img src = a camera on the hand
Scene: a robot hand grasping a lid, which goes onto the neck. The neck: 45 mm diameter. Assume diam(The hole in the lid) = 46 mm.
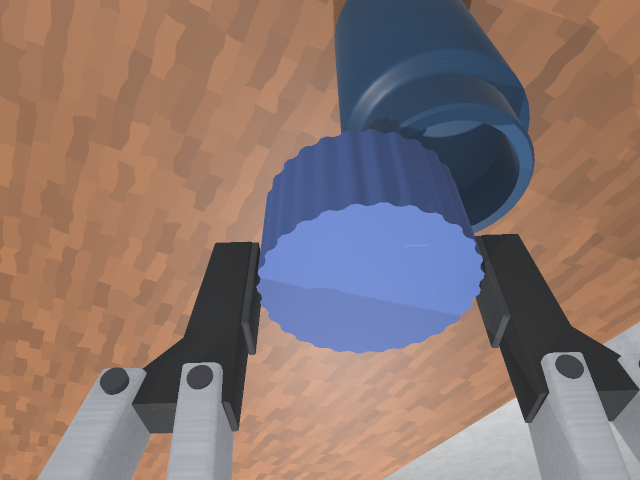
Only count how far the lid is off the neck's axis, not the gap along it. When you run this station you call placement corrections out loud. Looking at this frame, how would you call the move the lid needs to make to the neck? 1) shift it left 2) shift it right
2

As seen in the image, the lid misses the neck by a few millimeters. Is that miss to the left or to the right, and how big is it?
To the left, 24.5 mm

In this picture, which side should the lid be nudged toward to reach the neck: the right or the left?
It should be nudged toward the right.
